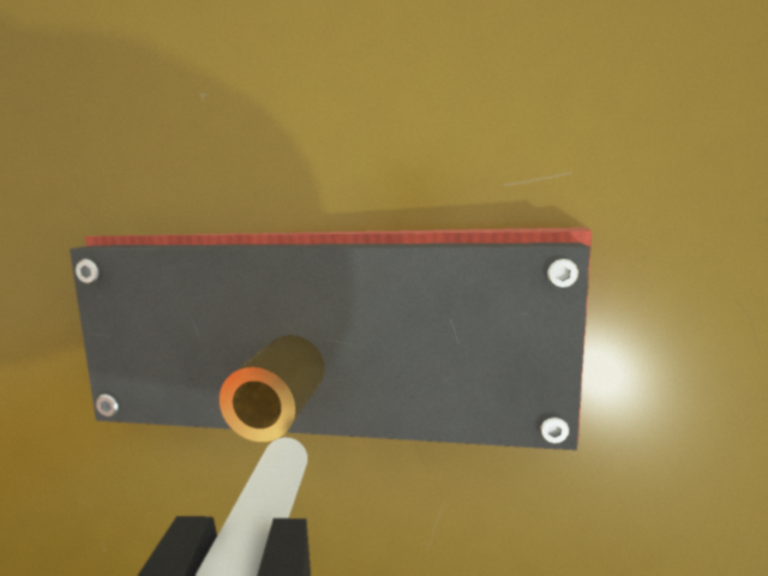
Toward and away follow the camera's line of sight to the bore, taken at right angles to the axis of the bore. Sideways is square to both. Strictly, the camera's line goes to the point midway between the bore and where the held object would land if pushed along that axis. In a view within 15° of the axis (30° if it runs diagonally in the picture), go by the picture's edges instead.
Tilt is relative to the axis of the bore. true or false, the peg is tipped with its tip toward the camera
false

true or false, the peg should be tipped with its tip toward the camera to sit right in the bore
true

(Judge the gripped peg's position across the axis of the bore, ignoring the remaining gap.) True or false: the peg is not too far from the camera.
False

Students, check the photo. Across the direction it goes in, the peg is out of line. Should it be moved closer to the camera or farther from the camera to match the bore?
Closer

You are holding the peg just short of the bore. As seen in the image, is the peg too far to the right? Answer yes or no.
Yes

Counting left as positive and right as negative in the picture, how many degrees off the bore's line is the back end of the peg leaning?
-3°
